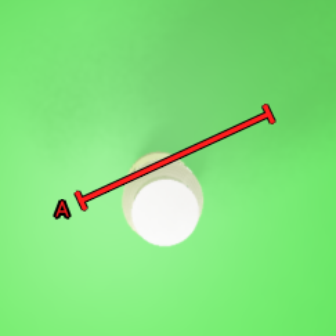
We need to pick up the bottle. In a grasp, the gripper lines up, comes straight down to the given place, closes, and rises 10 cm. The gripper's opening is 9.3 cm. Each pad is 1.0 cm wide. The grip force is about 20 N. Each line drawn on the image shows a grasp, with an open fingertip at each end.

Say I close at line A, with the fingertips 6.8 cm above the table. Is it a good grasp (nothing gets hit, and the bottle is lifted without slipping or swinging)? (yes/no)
no
